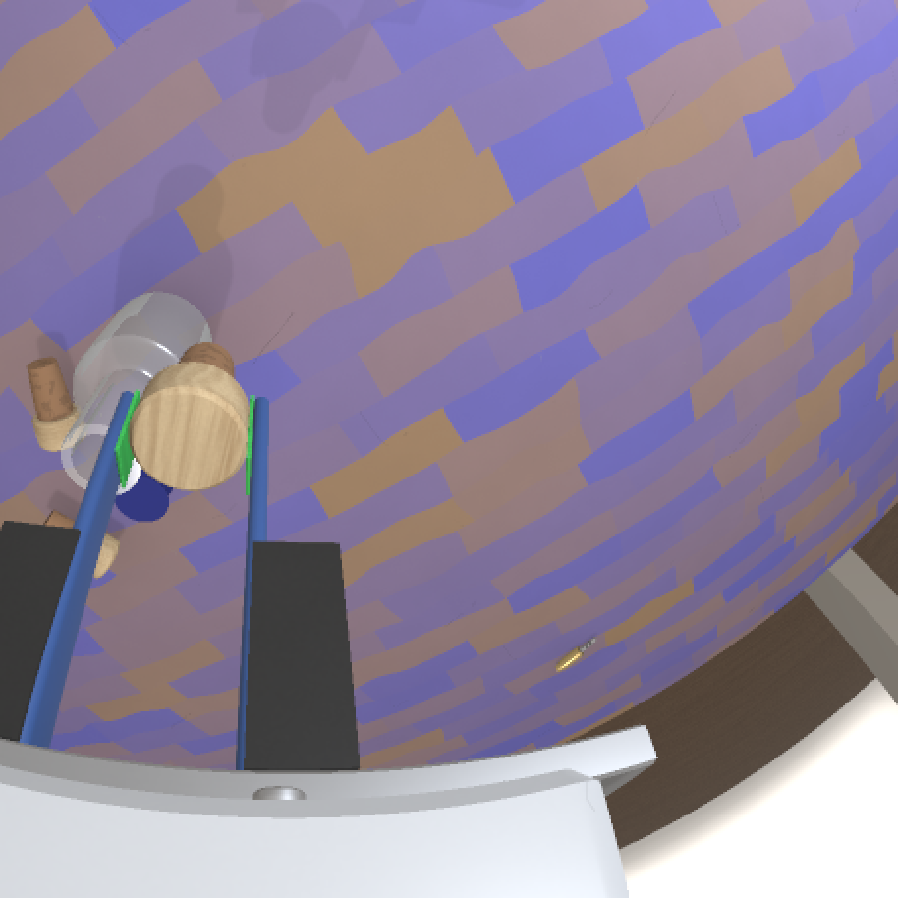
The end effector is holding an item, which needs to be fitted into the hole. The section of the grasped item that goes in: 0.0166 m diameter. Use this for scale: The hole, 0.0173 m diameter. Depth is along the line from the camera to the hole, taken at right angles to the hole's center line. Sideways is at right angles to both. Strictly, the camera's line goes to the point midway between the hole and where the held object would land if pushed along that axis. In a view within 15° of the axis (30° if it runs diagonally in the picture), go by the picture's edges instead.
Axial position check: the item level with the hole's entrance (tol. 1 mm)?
Yes
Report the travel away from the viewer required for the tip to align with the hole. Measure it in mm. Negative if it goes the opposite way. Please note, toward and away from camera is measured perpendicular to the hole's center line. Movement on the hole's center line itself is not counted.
39.2
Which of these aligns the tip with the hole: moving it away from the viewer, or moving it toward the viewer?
Away
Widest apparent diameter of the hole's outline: 61 px
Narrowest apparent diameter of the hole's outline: 49 px
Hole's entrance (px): [100, 461]
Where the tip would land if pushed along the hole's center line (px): [207, 367]
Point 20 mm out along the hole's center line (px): [80, 502]
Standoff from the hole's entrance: 0.2 mm
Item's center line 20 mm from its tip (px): [197, 402]
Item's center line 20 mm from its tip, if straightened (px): [197, 402]
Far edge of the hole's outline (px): [92, 483]
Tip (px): [207, 367]
